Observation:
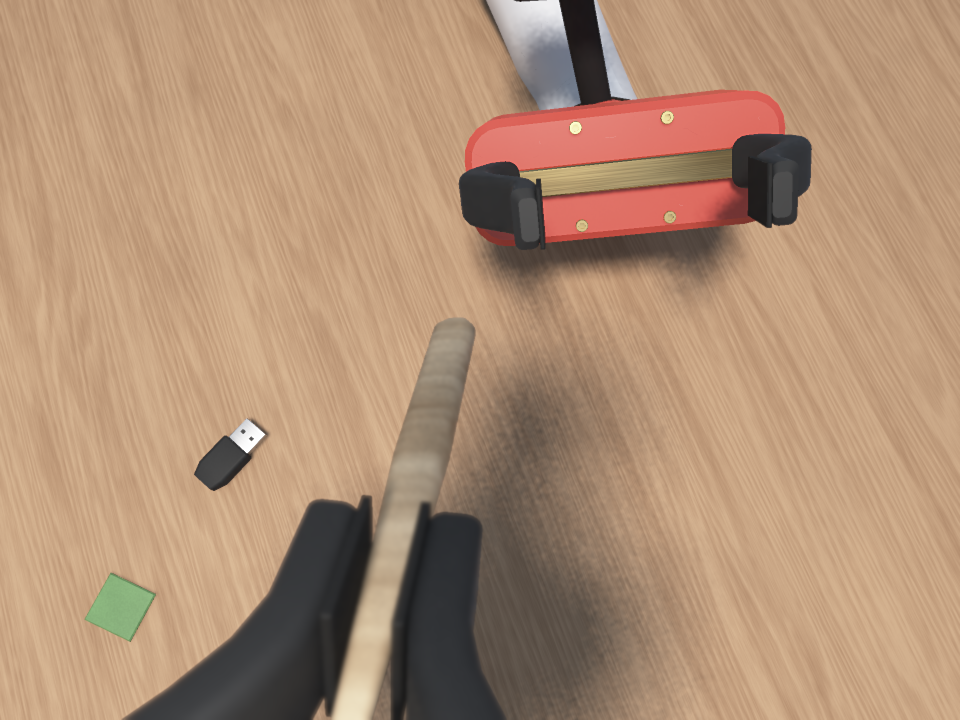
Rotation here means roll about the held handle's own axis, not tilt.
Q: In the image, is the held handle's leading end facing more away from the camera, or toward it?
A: away
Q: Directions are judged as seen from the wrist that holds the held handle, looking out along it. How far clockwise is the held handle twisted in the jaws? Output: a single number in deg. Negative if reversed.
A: -9
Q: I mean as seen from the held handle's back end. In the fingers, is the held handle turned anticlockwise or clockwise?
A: anticlockwise
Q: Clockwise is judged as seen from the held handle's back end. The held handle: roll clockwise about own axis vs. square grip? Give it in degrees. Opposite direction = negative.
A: -9
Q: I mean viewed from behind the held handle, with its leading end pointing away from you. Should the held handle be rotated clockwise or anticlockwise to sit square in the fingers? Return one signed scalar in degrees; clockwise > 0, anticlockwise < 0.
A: +9
